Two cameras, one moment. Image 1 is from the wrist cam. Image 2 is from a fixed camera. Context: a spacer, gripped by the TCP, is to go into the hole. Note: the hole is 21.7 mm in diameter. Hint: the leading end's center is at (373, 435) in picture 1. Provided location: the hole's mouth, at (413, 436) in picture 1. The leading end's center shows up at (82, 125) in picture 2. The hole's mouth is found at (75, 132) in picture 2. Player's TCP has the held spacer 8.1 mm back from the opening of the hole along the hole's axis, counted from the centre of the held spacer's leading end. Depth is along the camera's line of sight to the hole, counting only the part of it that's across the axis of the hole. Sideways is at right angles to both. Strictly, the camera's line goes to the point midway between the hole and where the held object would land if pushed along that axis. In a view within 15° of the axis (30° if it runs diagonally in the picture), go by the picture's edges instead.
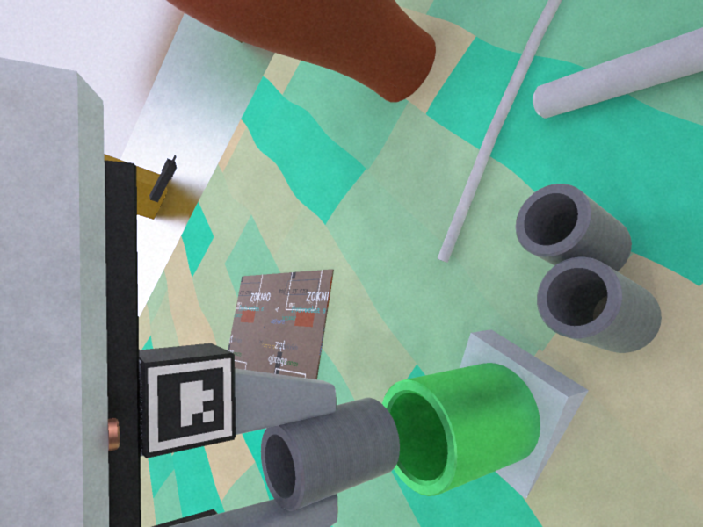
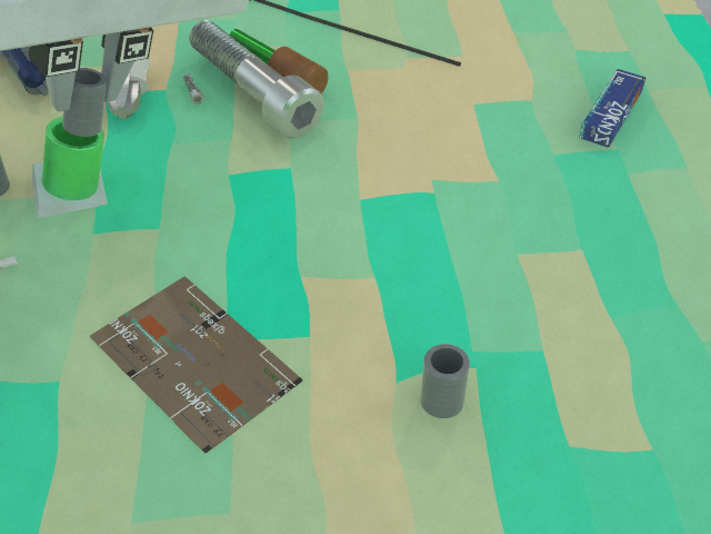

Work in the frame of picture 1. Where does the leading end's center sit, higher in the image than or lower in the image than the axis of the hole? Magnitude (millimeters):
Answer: higher, 3.0 mm

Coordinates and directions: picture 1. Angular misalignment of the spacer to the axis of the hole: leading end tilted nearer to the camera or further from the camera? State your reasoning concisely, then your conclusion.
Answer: If it were straight, the spacer would be seen about 55° from end-on
It's seen about 53° from end-on
Its tail end leans 55 - 53 = 2° nearer to the camera, so its leading end points further from the camera
Final answer: further

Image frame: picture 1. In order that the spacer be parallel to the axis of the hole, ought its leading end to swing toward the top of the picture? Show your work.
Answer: Leading end at (373, 435)
20 mm back along its center line: (308, 456)
If it were straight, that would be at (305, 454)
The difference has a component of 2.7 px toward the bottom of the picture
At about 4.62 px/mm, that's 2.7 / 4.62 = 0.6 mm
Its tail end leans asin(0.6 / 20) = 2° that way, so its leading end points toward the top of the picture
Final answer: no

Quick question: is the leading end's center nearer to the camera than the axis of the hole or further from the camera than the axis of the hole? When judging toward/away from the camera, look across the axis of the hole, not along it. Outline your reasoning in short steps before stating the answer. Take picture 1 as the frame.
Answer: Picture 1: leading end at (373, 435), hole at (413, 436)
Picture 2: leading end at (82, 125), hole at (75, 132)
Let g be the gap along the axis, d the offset away from picture 1's camera, and s the offset downward in picture 1
s ≈ -3.0 mm
In picture 1 it looks 9.6 mm out along the axis: 0.78 g + 0.63 d + 0.01 s = 9.6
In picture 2 it looks 3.4 mm out along the axis: 0.81 g - 0.31 d + 0.5 s = 3.4
Solving: g = 8.1 mm, d = 5.3 mm
Final answer: further
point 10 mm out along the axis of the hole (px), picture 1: (383, 446)
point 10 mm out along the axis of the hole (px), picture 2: (77, 115)
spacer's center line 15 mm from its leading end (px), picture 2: (84, 99)
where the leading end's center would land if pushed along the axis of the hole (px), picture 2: (80, 139)
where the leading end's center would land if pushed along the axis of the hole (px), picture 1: (398, 428)
